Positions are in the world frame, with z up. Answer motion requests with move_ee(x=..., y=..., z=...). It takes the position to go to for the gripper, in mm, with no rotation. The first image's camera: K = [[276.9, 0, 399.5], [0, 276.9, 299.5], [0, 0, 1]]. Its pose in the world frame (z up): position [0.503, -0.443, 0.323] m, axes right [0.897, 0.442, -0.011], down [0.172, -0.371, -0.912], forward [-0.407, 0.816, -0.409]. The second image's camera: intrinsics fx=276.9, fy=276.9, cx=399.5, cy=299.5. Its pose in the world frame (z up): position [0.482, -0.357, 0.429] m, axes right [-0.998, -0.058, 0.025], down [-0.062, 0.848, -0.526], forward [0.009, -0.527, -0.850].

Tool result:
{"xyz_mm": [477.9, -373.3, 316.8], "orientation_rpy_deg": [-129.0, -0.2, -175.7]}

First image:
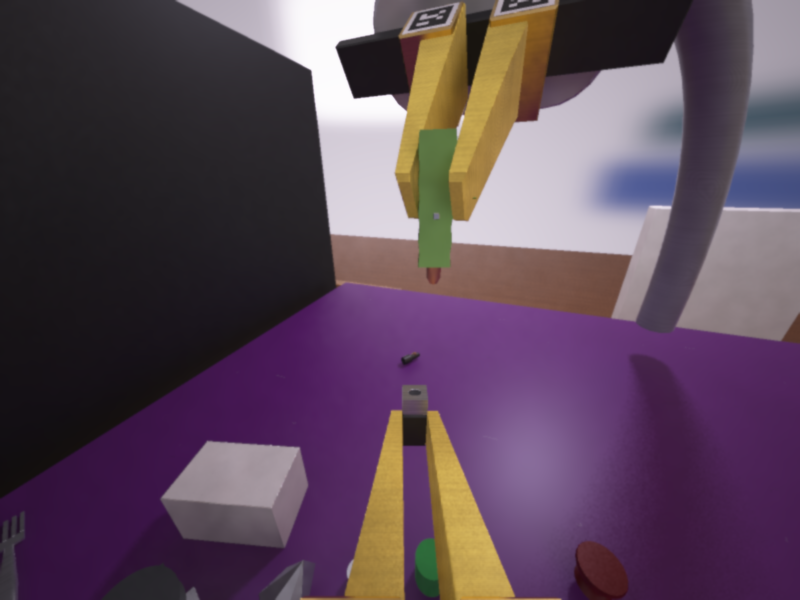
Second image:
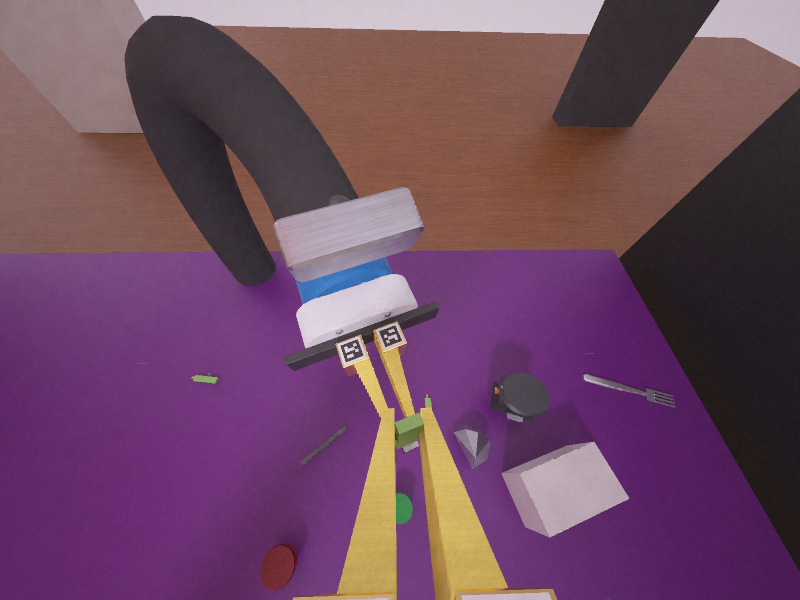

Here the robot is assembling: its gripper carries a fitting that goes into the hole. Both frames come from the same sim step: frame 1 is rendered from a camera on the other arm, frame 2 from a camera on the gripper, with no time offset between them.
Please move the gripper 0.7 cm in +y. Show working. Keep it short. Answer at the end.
Now at [477.9, -373.3, 316.8]
Move by [0.0, 7.0, 0.0]
x: 477.9 + 0.0 = 477.9
y: -373.3 + 7.0 = -366.3
z: 316.8 + 0.0 = 316.8
Answer: move_ee(x=477.9, y=-366.3, z=316.8)
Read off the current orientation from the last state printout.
[-129.0, -0.2, -175.7]
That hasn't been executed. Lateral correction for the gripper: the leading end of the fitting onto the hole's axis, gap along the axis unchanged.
move_ee(x=474.3, y=-376.4, z=316.9)
